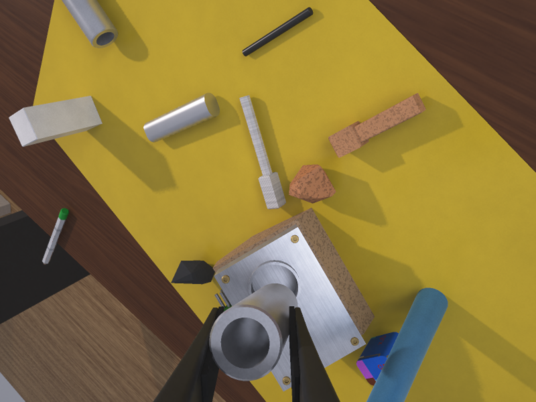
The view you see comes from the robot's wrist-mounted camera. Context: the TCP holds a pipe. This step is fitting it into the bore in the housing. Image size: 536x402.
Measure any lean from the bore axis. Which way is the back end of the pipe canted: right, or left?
It's canted left.
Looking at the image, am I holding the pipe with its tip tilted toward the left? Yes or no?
No
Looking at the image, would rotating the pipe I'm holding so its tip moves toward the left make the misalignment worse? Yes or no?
No
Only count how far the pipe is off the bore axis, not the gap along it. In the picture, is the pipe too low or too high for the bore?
It's too high in the picture.
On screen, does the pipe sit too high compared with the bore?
Yes
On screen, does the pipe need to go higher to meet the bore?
No
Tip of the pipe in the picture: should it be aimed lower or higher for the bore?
higher
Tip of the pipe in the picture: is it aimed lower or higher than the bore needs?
lower
